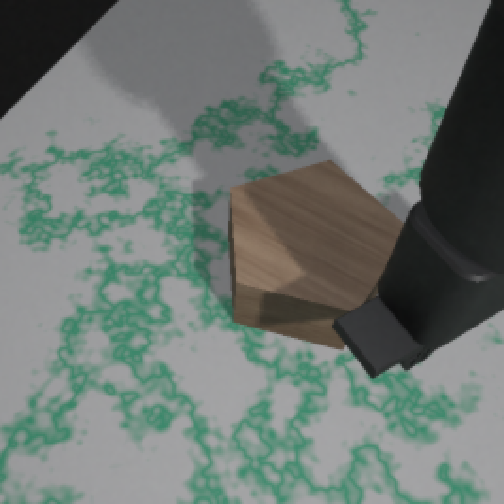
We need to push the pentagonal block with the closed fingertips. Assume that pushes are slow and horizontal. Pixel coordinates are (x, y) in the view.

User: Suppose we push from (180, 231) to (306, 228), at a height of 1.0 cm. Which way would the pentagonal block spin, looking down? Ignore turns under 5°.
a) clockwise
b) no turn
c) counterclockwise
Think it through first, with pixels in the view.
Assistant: In the view, it goes mostly right.
The center of mass is at (307, 253). Projected to the push's height, it's at (305, 262).
The push's line passes above the center of mass.
Pushing right, above the center of mass, turns it clockwise.
Answer: a
